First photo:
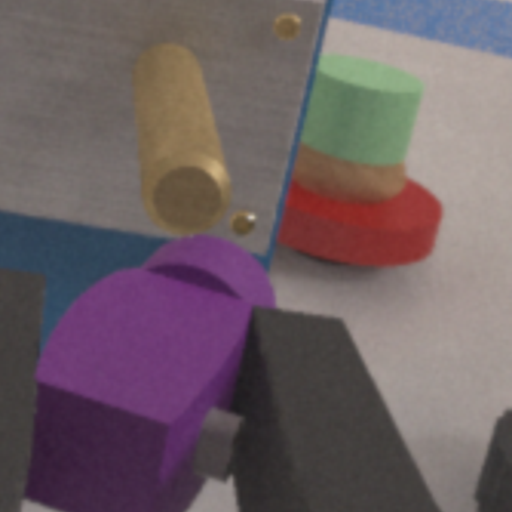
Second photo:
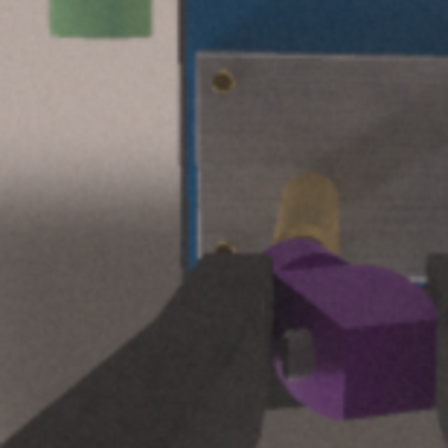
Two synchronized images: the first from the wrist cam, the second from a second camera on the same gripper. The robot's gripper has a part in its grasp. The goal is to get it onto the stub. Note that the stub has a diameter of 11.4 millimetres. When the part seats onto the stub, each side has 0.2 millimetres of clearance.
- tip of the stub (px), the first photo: (187, 198)
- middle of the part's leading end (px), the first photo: (207, 302)
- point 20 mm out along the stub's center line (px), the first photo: (198, 264)
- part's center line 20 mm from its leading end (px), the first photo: (151, 378)
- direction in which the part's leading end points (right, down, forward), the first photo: [0.34, -0.23, 0.91]
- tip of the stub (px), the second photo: (304, 260)
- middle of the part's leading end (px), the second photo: (293, 290)
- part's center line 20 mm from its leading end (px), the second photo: (341, 329)
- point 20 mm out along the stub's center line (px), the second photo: (300, 292)
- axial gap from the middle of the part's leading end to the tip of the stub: 25.6 mm
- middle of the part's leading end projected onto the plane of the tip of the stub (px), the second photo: (298, 250)
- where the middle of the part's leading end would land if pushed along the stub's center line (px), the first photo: (191, 211)
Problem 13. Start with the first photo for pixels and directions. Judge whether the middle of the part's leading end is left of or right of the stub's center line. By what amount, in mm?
right, 0.3 mm
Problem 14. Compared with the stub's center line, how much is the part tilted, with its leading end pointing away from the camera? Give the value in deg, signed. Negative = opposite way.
8
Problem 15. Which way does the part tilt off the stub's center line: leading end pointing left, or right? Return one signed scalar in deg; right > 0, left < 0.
19
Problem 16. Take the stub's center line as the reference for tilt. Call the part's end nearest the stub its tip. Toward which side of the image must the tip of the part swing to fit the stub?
Left
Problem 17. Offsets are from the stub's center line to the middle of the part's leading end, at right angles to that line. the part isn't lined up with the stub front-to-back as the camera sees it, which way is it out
back, away from the camera
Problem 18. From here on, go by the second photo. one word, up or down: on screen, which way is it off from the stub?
up
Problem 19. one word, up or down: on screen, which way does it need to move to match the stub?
down
